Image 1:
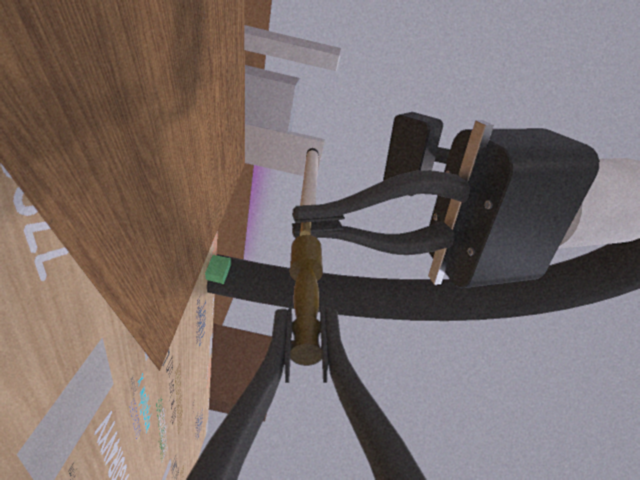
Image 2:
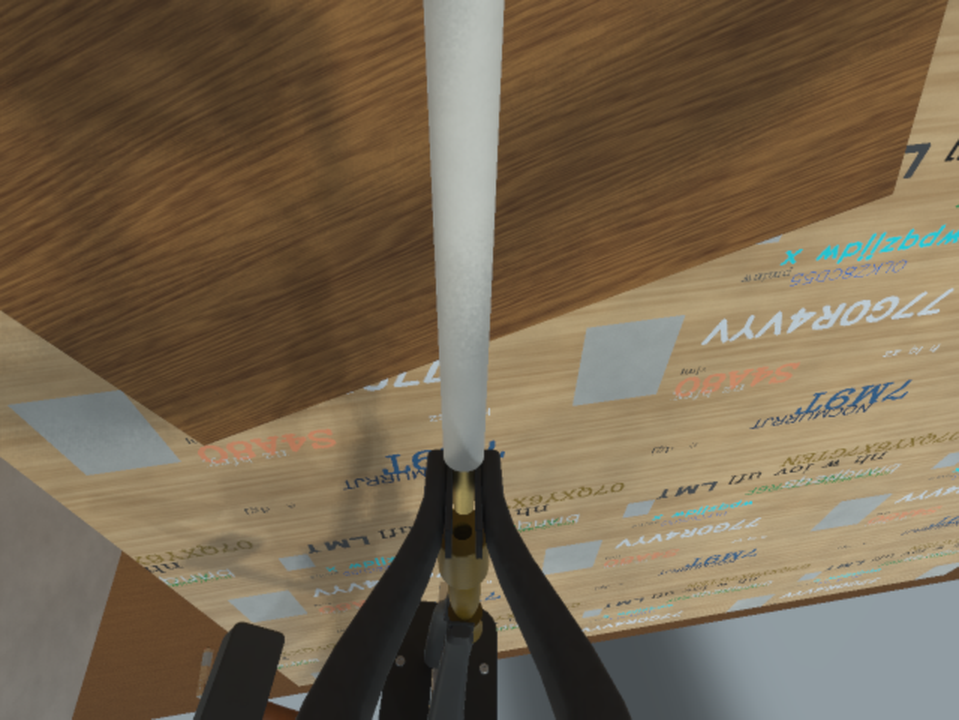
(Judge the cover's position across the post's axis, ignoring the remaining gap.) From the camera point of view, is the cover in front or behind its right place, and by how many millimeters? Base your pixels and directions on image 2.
In front, 1.3 mm
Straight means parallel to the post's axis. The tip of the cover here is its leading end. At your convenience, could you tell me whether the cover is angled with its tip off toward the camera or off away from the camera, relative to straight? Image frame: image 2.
Away
